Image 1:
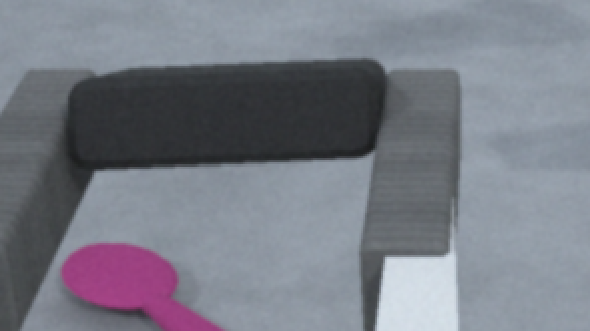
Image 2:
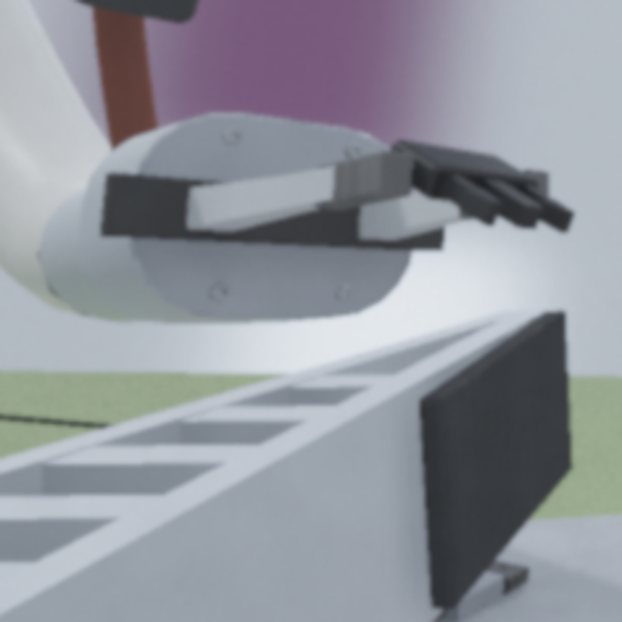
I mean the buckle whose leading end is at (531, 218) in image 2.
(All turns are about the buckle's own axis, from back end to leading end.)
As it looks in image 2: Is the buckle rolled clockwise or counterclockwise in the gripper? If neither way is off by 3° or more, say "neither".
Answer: neither

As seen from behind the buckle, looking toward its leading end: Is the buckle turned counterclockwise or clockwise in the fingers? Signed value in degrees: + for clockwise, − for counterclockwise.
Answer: -2

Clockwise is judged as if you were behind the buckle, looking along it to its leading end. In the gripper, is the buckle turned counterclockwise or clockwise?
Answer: counterclockwise
